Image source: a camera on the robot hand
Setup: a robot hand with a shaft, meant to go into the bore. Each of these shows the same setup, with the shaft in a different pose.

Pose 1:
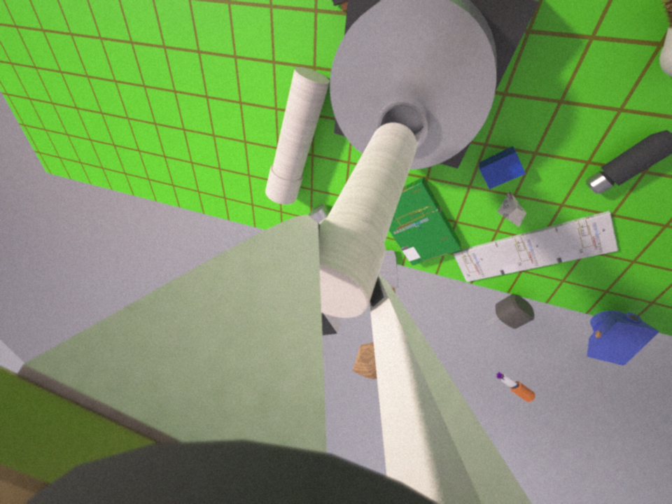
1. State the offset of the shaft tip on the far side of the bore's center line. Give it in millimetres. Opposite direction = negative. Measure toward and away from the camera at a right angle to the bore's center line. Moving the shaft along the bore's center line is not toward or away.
0.0
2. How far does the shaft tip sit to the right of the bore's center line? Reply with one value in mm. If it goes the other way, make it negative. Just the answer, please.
0.0
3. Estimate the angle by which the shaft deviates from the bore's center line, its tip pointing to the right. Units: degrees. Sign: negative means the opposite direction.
0
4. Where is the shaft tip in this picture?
(393, 145)
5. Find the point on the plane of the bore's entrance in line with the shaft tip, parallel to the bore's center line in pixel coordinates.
(400, 129)
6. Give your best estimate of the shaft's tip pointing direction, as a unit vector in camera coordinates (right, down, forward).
[0.34, -0.70, 0.63]

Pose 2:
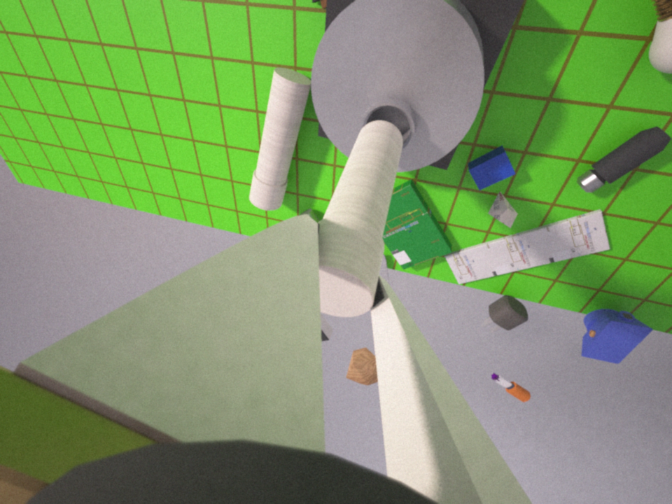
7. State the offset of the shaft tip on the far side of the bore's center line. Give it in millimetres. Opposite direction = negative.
4.0
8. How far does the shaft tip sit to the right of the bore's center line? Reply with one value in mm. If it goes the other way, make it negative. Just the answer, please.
-1.3
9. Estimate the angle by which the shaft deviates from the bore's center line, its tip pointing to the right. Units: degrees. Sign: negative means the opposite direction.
-3
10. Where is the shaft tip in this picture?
(379, 142)
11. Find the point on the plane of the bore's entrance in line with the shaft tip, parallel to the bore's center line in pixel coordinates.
(383, 135)
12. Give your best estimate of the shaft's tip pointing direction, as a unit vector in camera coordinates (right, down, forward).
[0.25, -0.72, 0.64]

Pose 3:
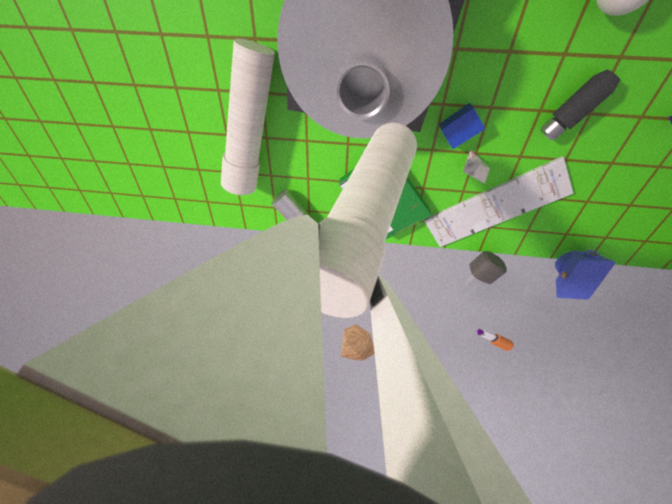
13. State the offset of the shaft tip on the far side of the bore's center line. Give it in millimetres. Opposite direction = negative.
21.7
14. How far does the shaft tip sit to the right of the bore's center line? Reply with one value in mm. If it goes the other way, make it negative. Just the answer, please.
25.6
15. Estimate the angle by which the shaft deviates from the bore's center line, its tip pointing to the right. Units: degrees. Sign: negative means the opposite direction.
12
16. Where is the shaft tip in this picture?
(393, 145)
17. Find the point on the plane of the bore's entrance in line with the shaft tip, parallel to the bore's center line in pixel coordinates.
(394, 125)
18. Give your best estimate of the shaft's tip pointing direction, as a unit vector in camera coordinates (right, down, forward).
[0.34, -0.70, 0.63]
